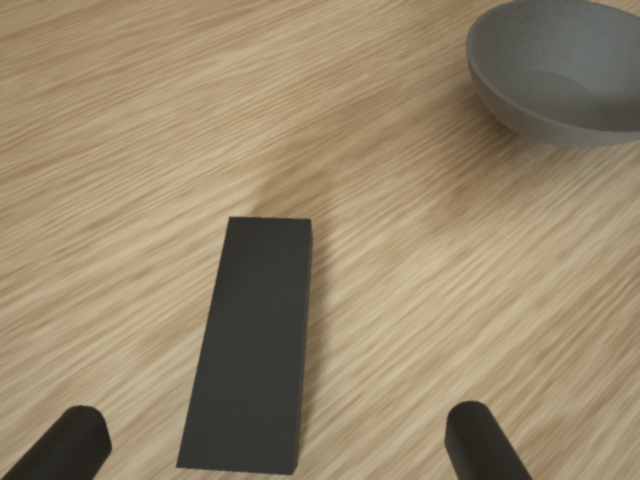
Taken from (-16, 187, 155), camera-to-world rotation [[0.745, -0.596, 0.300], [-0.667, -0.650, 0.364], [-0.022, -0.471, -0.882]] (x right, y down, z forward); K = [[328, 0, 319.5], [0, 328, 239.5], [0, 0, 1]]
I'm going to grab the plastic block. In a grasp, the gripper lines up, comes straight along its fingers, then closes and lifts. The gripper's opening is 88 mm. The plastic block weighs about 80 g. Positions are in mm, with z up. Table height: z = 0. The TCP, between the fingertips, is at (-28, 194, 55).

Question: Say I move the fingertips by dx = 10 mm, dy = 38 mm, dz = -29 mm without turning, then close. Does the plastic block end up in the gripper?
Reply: No.

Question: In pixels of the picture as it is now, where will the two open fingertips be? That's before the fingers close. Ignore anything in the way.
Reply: (136, 324) and (359, 321)

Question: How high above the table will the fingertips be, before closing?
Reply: 26 mm

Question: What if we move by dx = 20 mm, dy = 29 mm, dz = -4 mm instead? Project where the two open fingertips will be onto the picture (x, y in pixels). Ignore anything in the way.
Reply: (138, 304) and (406, 300)

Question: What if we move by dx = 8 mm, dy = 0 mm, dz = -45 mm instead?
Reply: (196, 409) and (420, 407)

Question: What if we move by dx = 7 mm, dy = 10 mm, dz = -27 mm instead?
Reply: (161, 386) and (408, 383)

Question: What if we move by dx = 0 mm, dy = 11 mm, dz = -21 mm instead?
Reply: (134, 399) and (398, 396)

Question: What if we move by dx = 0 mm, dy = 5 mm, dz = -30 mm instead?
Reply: (154, 413) and (405, 410)
